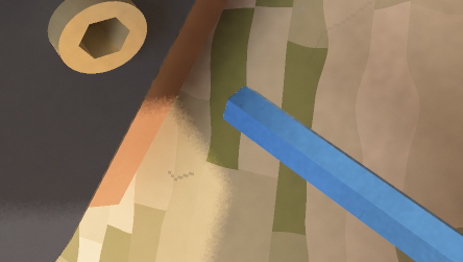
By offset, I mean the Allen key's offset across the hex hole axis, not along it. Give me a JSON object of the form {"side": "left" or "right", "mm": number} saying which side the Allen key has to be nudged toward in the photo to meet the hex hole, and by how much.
{"side": "left", "mm": 7}
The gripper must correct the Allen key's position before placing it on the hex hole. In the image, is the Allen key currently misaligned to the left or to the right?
To the right
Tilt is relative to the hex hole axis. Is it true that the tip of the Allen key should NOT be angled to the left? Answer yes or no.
yes
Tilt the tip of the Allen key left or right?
Right
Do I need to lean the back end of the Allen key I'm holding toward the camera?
Yes.
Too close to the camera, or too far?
Too far.
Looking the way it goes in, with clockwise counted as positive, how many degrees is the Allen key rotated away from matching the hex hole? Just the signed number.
-13
